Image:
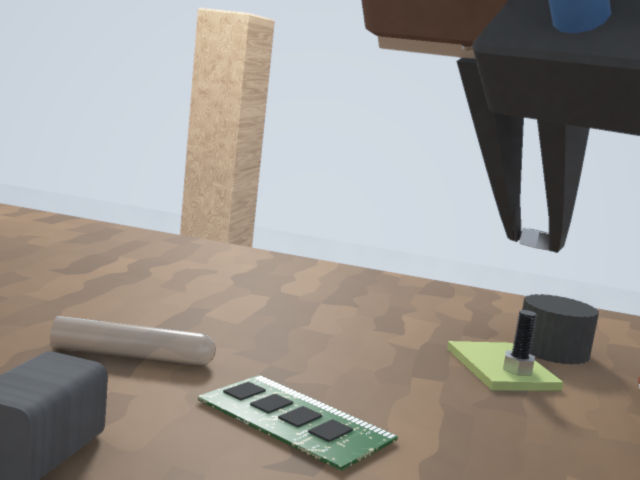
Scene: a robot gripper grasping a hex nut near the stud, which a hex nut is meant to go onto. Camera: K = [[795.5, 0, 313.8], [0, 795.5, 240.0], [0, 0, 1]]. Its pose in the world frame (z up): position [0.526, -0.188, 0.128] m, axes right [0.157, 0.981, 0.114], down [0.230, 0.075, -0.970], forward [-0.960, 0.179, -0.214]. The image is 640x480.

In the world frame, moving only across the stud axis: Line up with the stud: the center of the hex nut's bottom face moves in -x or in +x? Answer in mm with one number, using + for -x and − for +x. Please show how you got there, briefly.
Move right ≈ 2.0 mm, along [0.45, 0.90, 0.00]
Move away from the camera ≈ 19.8 mm, along [-0.90, 0.45, 0.00]
x: 2.0 × 0.45 + 19.8 × -0.9 = -16.9 mm
So: 16.9
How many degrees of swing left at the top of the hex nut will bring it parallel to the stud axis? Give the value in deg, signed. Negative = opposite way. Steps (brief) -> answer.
Bottom at x=534, y=246
10 mm back along its center line: x=540, y=223
If it were straight, that would be at x=538, y=223
The difference has a component of 1.6 px right
At about 2.53 px/mm, that's 1.6 / 2.53 = 0.6 mm
Its top leans asin(0.6 / 10) = 3° that way, so its bottom points left
So: 3
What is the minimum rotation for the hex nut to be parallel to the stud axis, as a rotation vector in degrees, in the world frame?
[6, 4, 0]
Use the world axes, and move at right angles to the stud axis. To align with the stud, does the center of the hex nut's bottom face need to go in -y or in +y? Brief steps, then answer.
Move right ≈ 2.0 mm, along [0.45, 0.90, 0.00]
Move away from the camera ≈ 19.8 mm, along [-0.90, 0.45, 0.00]
y: 2.0 × 0.9 + 19.8 × 0.45 = 10.7 mm
So: +y
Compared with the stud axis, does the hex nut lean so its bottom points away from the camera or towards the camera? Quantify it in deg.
6° towards
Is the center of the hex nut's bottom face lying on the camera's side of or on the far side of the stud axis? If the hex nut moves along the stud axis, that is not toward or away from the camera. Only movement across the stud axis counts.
Camera's side
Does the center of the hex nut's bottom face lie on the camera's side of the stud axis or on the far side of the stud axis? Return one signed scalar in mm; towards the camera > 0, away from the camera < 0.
19.8
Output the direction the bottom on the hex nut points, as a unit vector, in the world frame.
[0.07, -0.10, -0.99]
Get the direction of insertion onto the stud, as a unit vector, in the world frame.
[0.00, 0.00, -1.00]
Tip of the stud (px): x=527, y=312
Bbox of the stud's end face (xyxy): [519, 309, 536, 315]
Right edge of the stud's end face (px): x=536, y=314
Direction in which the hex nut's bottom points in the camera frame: [-0.20, 0.97, 0.13]
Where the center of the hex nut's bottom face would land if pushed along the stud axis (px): x=520, y=323
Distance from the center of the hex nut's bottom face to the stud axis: 19.9 mm
